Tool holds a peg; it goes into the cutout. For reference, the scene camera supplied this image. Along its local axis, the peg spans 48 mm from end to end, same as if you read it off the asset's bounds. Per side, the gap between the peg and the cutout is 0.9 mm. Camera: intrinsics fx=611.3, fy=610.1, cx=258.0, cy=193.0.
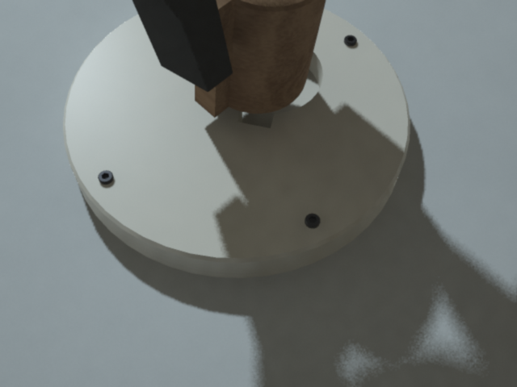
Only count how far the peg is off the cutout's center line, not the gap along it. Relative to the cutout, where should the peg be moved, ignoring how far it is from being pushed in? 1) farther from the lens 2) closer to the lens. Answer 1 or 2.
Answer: 1

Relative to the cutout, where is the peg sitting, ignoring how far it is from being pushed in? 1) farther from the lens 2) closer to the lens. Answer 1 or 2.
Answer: 2

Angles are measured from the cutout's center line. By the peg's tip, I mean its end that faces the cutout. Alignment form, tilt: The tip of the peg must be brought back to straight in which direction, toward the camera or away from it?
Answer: The tip must be brought back 5° toward the camera.

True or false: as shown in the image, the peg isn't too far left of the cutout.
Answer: False

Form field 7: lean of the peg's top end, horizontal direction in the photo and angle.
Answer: Right, 3°

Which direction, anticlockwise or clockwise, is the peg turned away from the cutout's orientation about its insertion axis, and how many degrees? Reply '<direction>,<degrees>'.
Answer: clockwise,31

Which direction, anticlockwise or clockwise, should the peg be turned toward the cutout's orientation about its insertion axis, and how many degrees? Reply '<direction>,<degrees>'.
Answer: anticlockwise,31

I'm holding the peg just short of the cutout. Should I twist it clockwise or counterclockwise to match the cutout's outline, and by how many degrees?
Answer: Counterclockwise, 31 degrees.
